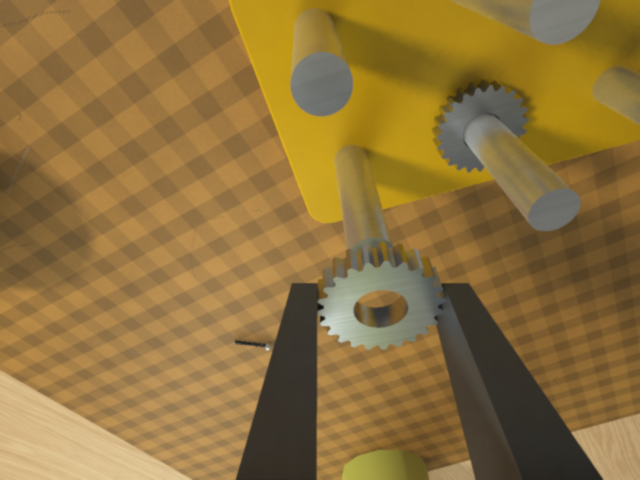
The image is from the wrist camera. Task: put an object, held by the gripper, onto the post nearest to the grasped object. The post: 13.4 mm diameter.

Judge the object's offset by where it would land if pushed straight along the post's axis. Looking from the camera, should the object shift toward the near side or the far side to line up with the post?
Near side
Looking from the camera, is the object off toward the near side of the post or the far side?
Far side
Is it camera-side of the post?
No.
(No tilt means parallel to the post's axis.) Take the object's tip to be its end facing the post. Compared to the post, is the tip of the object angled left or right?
Right.
